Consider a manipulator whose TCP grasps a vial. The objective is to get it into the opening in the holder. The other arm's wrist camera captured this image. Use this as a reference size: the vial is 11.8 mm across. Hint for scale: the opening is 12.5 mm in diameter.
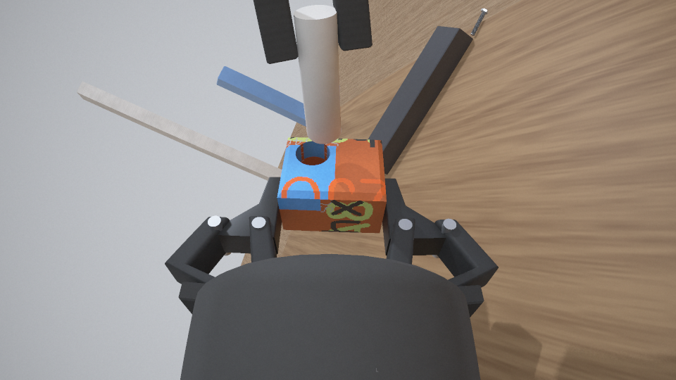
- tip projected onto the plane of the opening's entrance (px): [324, 150]
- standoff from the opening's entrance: 8.0 mm
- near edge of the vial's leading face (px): [324, 144]
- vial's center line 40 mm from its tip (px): [316, 26]
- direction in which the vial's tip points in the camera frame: [0.03, 0.64, 0.76]

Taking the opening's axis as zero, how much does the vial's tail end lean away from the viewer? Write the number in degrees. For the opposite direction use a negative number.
1
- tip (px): [324, 133]

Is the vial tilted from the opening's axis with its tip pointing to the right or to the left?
right

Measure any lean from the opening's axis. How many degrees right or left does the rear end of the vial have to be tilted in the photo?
3° right.
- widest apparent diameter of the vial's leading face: 30 px
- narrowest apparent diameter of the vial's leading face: 20 px
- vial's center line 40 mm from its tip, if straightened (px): [323, 27]

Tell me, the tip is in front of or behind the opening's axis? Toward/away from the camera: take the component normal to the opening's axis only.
behind
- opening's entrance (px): [312, 152]
